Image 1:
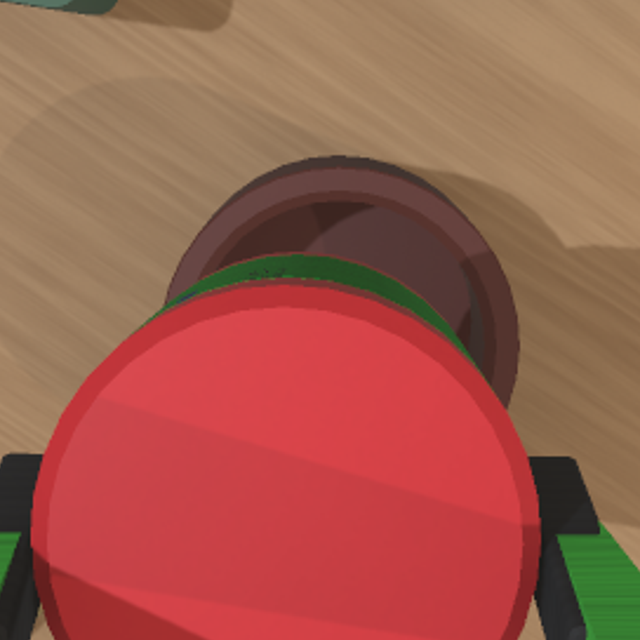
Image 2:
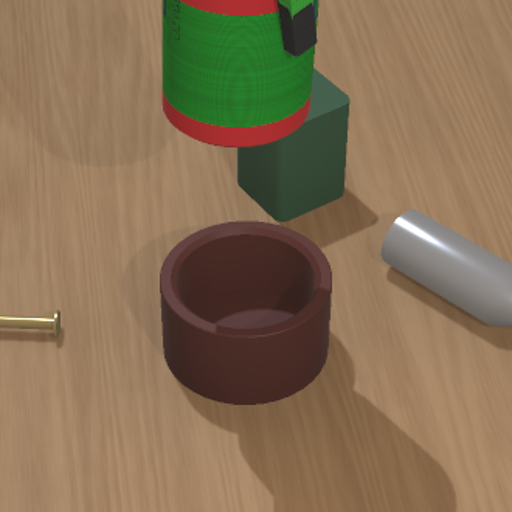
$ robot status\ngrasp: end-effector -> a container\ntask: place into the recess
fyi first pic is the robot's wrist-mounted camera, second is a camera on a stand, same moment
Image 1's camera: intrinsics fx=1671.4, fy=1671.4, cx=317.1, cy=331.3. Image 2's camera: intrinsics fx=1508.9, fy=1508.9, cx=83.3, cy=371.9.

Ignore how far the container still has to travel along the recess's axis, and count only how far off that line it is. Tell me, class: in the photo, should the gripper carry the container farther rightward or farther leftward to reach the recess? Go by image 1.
It should carry it farther rightward.

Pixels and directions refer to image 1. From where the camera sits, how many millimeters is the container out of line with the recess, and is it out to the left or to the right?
5.6 mm, to the left

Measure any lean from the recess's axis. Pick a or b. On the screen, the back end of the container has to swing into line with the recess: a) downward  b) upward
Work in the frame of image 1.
a

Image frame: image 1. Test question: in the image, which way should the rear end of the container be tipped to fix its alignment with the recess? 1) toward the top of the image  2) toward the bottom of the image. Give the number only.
2

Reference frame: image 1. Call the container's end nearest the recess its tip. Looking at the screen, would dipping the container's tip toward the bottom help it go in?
No
